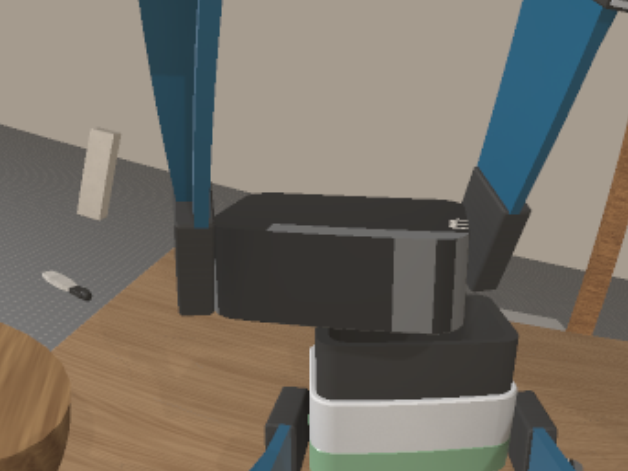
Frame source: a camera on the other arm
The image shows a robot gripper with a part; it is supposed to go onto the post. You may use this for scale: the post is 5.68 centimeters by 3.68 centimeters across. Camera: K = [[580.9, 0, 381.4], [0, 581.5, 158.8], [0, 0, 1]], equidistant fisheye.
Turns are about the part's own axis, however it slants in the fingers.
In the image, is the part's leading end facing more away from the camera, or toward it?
Away
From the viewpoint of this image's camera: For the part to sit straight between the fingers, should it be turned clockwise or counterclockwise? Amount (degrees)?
Counterclockwise, 26°
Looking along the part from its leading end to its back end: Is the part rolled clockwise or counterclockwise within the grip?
Counterclockwise
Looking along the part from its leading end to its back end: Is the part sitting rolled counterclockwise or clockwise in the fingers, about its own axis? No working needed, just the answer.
Counterclockwise
